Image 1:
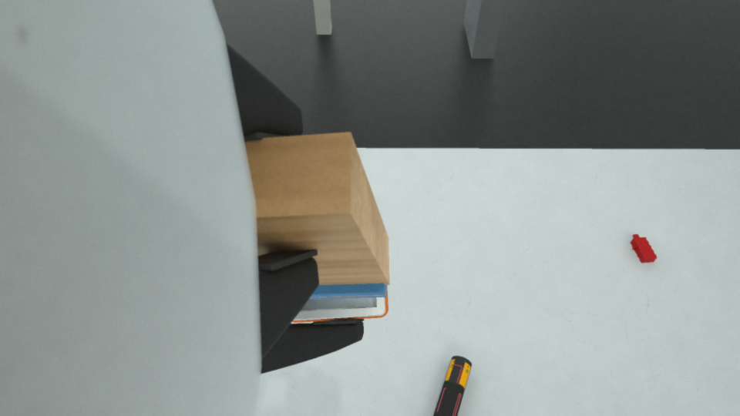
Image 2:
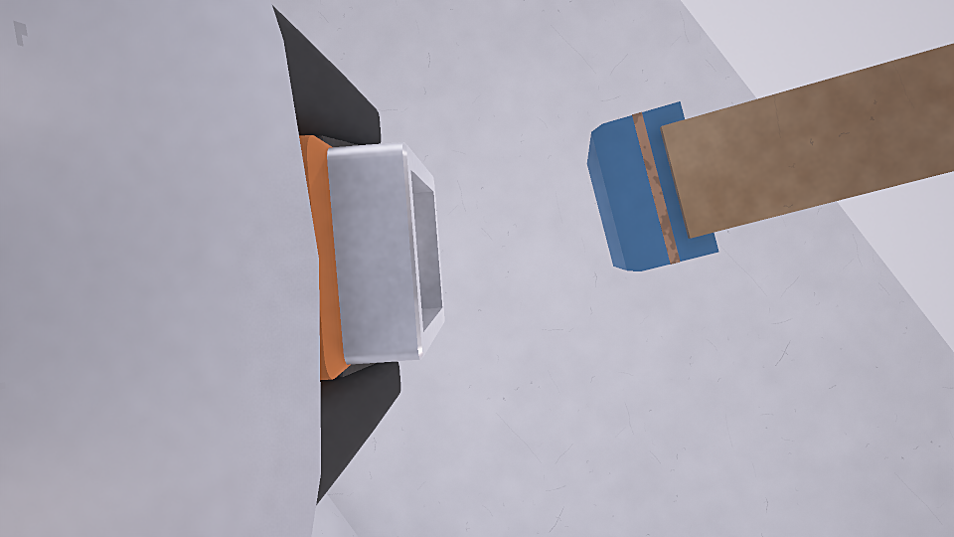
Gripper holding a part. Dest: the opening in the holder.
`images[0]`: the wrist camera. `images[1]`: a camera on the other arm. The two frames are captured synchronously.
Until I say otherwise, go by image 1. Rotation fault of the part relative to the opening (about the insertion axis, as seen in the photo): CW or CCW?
CW

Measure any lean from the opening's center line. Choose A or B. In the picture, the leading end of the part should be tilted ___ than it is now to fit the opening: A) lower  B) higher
B

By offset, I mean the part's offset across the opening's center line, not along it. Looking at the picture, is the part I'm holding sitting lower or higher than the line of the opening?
higher

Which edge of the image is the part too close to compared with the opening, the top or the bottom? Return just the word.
top

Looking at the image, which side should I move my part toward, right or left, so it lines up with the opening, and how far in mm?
Left, 3.4 mm

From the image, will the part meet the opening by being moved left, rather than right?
Yes

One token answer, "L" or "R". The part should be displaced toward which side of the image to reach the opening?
L

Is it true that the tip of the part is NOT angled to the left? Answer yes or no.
yes

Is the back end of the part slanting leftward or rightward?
It slants leftward.

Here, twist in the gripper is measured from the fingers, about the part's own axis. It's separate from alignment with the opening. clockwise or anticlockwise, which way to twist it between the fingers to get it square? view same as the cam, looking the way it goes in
anticlockwise
